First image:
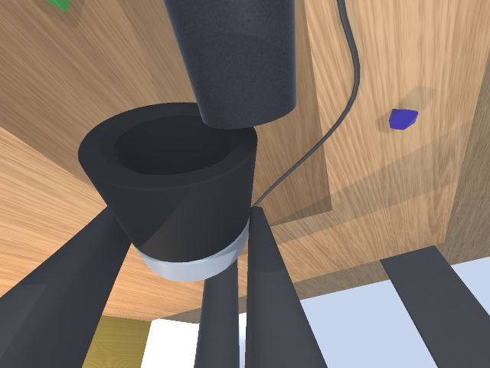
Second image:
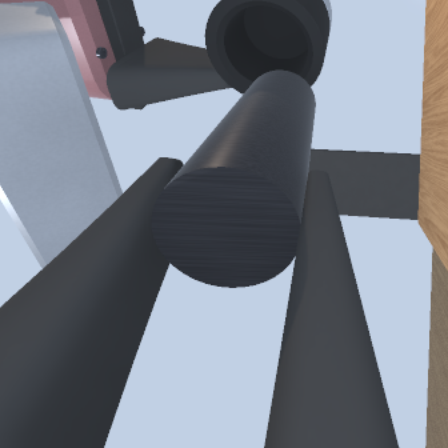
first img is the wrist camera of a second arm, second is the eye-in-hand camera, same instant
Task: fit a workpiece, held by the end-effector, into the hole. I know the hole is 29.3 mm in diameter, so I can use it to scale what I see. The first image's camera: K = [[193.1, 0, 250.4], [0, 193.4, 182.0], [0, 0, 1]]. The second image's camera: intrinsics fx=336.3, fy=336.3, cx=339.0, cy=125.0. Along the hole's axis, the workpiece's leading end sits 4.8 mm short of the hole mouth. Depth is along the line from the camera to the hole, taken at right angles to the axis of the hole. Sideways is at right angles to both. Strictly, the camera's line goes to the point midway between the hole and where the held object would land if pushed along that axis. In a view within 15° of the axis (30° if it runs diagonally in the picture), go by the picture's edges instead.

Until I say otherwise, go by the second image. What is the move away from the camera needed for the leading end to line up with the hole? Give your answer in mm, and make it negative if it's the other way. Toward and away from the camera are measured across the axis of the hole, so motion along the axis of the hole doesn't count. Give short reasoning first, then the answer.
The second image: leading end at [281, 103], hole at [264, 50]
The first image: leading end at [248, 108], hole at [176, 132]
Let g be the gap along the axis, d the offset away from the second image's camera, and s the offset to the right in the second image
s ≈ 12.8 mm
In the second image it looks 13.0 mm out along the axis: 0.44 g + 0.89 d - 0.11 s = 13.0
In the first image it looks 4.0 mm out along the axis: 0.89 g - 0.33 d + 0.33 s = 4.0
Solving: g = 4.9 mm, d = 13.8 mm
Answer: -13.8
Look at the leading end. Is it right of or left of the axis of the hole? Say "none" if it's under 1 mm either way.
Right
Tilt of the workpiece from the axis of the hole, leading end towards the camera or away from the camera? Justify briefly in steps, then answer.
If it were straight, the workpiece would be seen about 33° from end-on
It's seen about 19° from end-on
Its back end leans 33 - 19 = 14° towards the camera, so its leading end points away from the camera
Answer: Away
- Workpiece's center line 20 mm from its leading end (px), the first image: [231, 6]
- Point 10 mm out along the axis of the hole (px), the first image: [168, 90]
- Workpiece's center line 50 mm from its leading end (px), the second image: [252, 172]
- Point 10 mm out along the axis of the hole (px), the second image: [257, 62]
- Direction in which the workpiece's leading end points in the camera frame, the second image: [-0.03, -0.36, 0.93]
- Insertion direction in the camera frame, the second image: [0.05, -0.57, 0.82]
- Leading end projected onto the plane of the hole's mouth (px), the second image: [284, 97]
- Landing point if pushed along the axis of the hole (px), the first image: [247, 125]
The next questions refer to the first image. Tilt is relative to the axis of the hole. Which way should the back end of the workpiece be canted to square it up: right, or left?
It should be canted right.
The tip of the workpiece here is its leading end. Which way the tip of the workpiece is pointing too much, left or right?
It points too much to the right.
